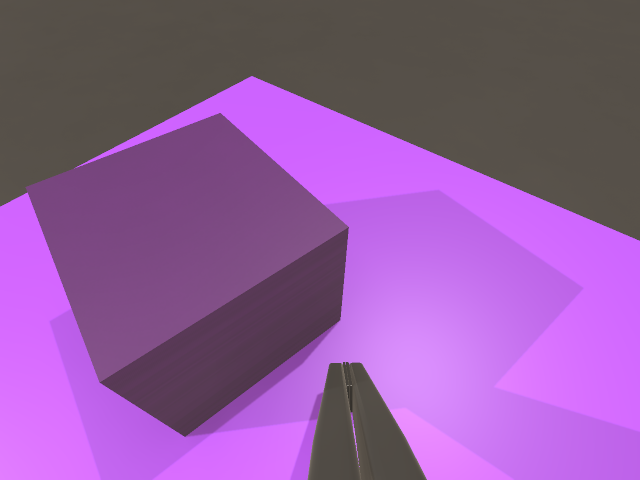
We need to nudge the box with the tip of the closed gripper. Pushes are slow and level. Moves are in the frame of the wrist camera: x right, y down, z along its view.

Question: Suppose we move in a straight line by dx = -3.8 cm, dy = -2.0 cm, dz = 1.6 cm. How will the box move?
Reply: It slides along with almost no turn.

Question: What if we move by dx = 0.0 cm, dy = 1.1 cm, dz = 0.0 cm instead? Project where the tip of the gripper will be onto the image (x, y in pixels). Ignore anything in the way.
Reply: [344, 399]

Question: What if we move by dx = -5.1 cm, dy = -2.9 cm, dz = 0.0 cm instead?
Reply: [220, 304]
